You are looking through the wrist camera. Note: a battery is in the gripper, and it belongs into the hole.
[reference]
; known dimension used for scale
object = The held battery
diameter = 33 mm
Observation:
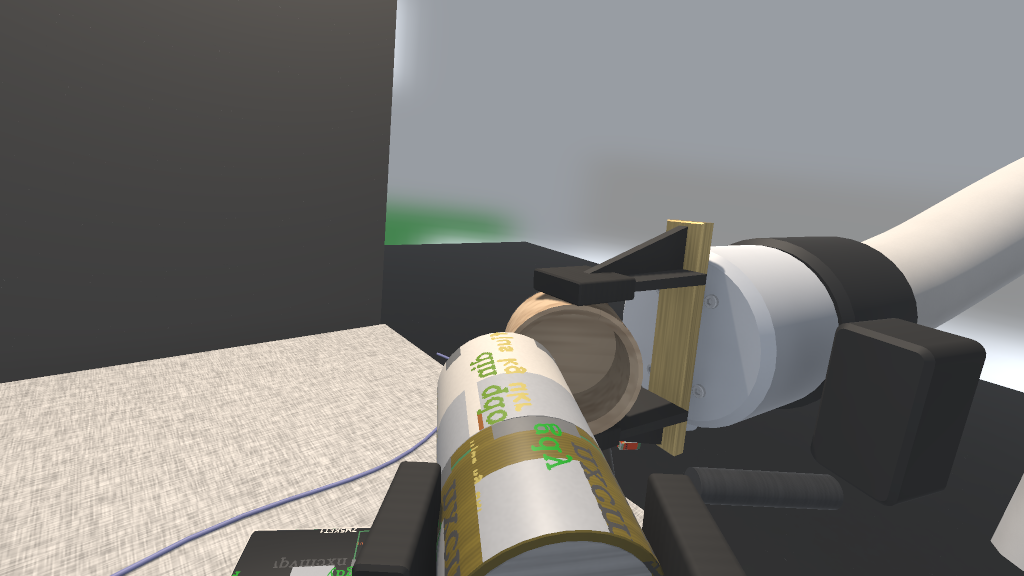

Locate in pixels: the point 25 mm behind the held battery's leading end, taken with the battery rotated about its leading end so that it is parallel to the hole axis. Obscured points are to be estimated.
(492, 438)
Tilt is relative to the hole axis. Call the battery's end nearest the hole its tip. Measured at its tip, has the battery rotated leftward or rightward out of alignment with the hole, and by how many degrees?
Leftward, 10°
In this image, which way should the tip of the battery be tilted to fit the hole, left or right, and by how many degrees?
Right, 10 degrees
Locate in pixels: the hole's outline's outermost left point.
(511, 377)
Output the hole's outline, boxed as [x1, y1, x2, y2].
[511, 316, 631, 428]
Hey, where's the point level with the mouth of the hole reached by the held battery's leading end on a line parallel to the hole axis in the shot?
(501, 369)
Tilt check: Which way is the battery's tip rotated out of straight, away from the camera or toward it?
The tip is rotated 8° toward the camera.
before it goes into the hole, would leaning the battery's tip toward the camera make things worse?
yes
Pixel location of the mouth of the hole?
(571, 374)
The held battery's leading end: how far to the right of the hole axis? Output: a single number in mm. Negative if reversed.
-20
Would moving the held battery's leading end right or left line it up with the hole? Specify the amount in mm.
20 mm right
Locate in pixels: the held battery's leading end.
(499, 387)
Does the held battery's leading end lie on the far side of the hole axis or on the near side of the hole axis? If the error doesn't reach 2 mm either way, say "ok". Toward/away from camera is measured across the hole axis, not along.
near side
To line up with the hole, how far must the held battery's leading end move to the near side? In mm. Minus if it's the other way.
-3
